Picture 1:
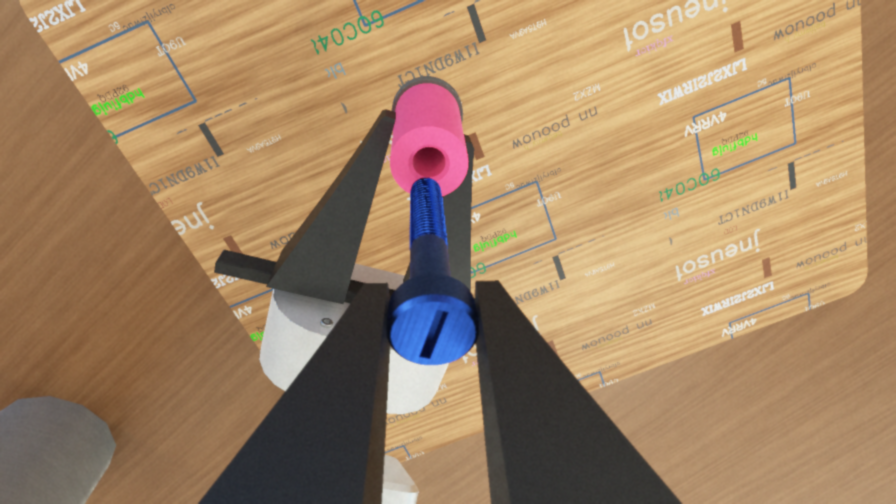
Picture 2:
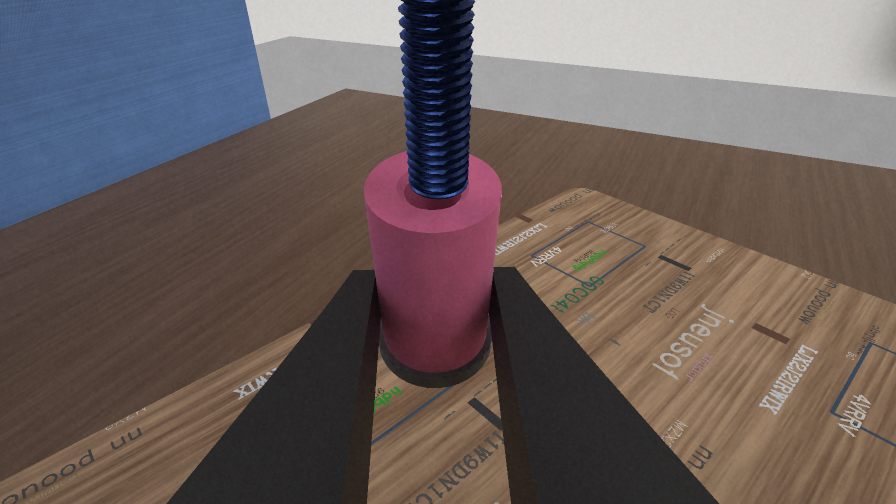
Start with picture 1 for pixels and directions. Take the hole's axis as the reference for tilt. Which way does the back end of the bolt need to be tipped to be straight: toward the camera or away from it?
The back end needs to be tipped away from the camera.

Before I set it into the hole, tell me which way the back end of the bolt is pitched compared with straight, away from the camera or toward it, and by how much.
Toward the camera by 3°

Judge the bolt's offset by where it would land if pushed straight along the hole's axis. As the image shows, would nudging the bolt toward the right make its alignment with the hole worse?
No

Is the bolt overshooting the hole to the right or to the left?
left

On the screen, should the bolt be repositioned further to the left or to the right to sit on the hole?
It should be repositioned further to the right.

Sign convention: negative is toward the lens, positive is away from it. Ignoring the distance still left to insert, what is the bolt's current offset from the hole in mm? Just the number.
6.5

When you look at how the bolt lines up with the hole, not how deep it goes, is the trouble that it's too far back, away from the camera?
Yes

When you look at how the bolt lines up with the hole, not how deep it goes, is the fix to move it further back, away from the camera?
No
